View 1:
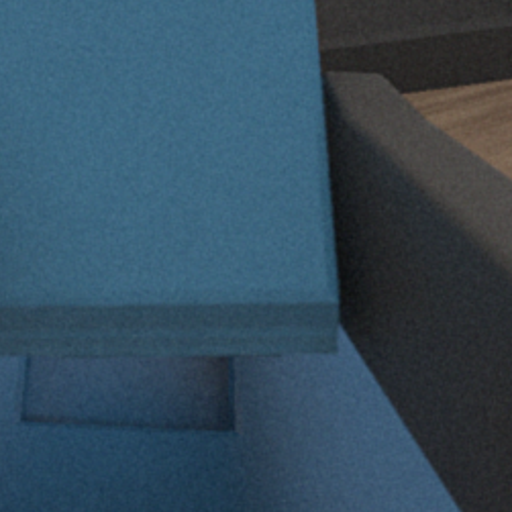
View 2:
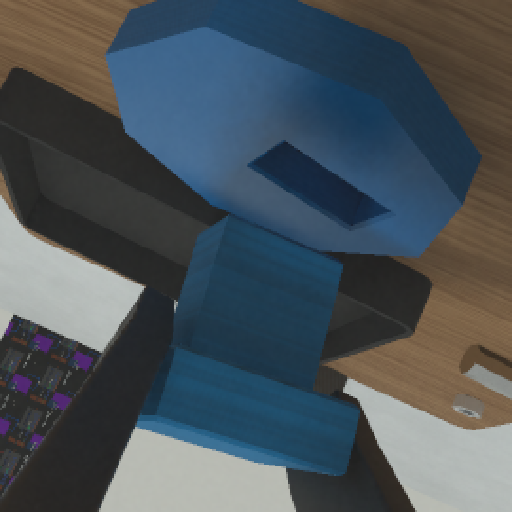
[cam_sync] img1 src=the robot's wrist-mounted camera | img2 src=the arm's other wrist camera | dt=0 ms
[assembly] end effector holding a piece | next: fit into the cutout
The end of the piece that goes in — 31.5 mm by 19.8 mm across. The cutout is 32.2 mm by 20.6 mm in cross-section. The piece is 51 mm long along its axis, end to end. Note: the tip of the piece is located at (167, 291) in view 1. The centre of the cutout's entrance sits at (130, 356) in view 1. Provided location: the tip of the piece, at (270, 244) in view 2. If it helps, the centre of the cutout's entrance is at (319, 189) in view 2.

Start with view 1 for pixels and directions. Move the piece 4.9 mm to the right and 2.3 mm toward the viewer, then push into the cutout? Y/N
No. That move goes the wrong way. Tilt the piece's rear end 8.0° to the right and 3.6° away from the viewer, pivoting on its leading end. Shift the piece 4.9 mm to the left and 2.3 mm toward the viewer. Then push it straight in.
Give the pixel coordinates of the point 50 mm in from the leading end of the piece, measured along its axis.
(123, 112)
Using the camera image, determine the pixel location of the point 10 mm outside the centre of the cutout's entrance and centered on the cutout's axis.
(131, 328)
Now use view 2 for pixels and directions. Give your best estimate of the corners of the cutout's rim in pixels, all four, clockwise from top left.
(250, 166), (285, 143), (392, 214), (349, 228)
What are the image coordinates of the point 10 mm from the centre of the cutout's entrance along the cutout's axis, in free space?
(304, 223)
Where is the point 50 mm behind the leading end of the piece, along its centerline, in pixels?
(216, 442)
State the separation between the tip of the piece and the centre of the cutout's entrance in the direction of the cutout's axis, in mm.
18.6 mm
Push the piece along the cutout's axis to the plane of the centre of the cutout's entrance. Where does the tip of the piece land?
(300, 181)
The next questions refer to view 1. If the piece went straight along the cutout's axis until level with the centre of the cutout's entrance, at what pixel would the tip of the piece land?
(162, 345)
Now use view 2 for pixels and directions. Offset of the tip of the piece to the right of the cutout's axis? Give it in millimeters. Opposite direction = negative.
-5.4
